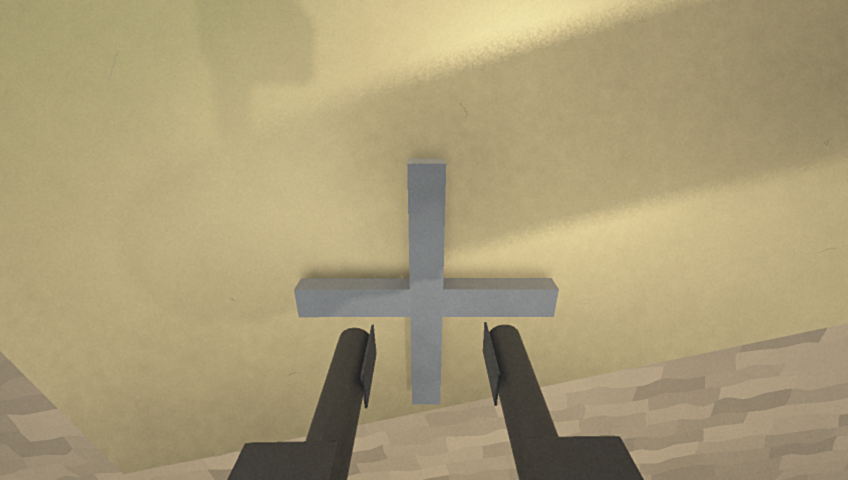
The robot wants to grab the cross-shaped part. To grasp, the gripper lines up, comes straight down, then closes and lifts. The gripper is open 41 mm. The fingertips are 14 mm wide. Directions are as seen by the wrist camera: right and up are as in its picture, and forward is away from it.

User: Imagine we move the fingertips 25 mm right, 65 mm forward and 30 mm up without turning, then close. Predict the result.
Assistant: A finger hits the cross-shaped part on the way in.

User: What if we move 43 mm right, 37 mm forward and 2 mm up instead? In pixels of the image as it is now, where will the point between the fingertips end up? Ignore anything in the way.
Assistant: (518, 312)

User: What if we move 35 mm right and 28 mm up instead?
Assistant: (521, 265)

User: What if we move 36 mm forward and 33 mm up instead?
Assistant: (428, 248)

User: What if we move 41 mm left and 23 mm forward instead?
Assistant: (336, 323)

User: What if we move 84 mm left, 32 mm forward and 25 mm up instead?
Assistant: (249, 265)

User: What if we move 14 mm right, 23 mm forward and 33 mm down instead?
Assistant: (459, 397)

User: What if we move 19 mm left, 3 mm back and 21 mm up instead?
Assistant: (377, 284)

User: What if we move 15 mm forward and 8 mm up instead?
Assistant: (428, 309)
